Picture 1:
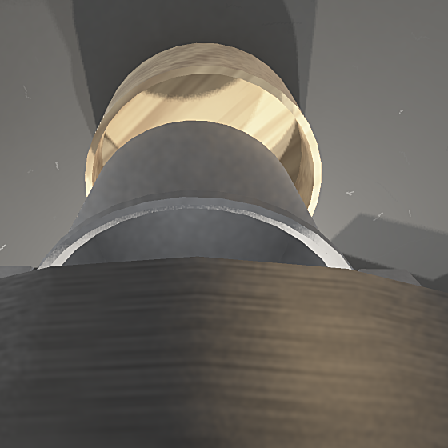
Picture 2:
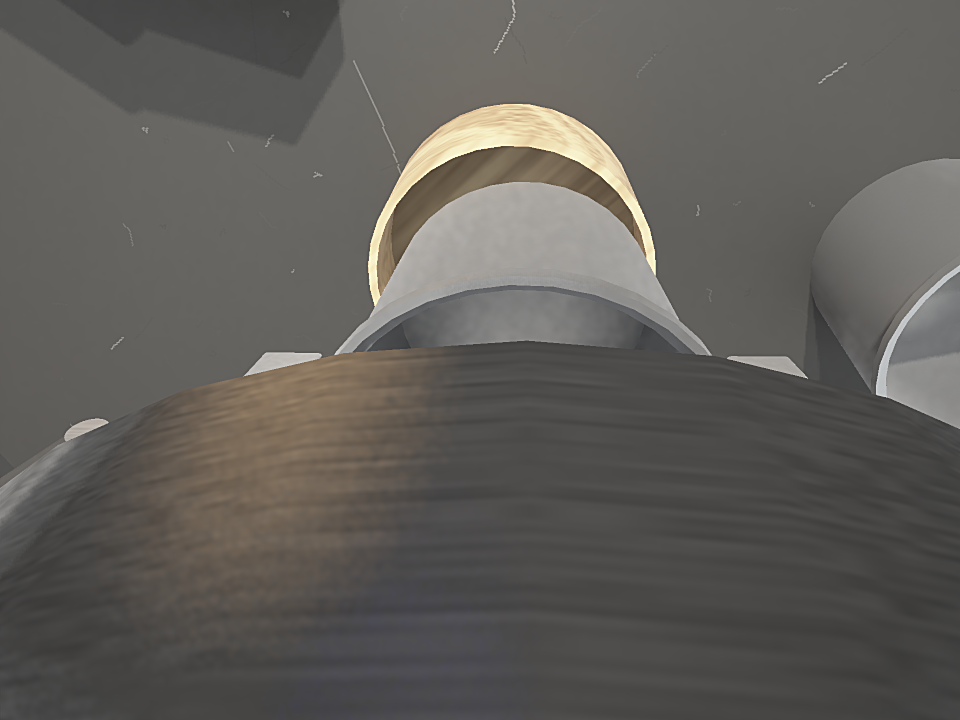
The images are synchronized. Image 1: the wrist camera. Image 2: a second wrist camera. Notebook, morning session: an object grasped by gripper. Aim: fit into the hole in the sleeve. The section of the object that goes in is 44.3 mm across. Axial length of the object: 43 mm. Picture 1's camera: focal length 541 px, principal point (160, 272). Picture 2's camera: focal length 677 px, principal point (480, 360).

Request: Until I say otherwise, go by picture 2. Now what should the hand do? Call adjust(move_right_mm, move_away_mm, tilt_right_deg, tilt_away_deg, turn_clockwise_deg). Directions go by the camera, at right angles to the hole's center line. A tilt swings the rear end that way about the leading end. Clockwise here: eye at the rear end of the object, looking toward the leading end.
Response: adjust(-2.2, 1.9, 0, 0, 0)
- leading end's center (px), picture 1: (192, 223)
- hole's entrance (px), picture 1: (201, 188)
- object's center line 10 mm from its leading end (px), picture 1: (192, 246)
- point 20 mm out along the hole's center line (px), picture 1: (202, 227)
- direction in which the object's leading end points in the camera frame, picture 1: [0.05, -0.54, 0.84]
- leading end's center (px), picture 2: (521, 308)
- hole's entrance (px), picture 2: (510, 282)
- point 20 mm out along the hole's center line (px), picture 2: (508, 334)
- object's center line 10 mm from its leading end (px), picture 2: (521, 337)
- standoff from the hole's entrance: 14.3 mm
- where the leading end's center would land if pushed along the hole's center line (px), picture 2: (521, 273)
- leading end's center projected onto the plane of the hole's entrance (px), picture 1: (192, 195)
